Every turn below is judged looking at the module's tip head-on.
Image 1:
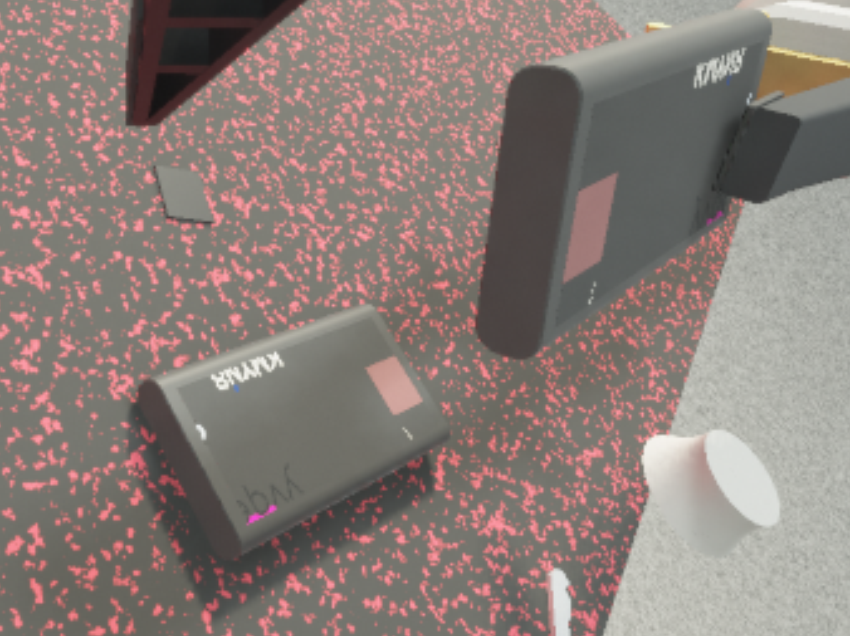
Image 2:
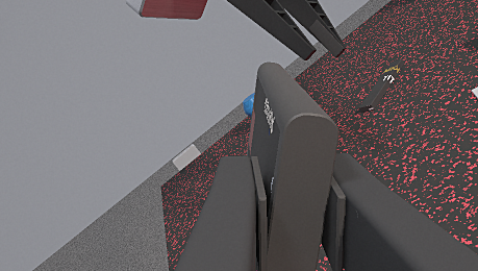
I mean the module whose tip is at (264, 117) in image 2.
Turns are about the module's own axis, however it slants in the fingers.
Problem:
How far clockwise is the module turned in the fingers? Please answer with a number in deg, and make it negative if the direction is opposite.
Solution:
-8

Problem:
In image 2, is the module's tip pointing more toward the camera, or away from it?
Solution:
away
